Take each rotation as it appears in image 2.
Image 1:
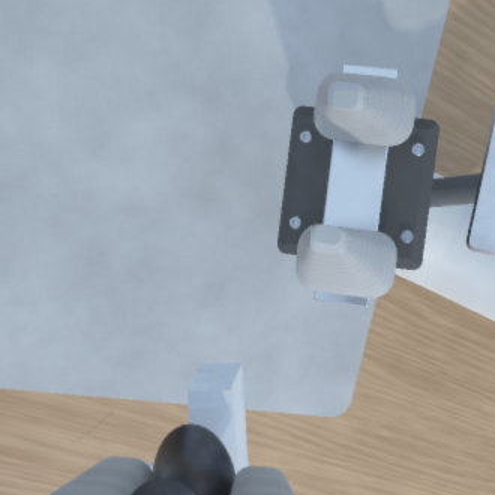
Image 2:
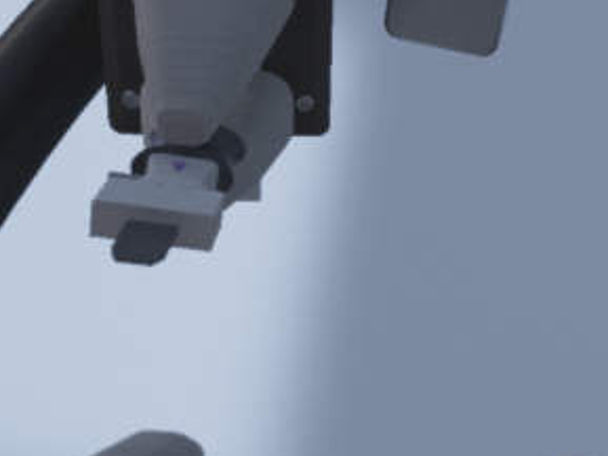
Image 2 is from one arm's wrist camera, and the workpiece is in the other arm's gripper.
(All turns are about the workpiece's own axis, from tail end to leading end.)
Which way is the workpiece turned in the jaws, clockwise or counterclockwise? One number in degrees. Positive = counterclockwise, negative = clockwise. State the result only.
-7
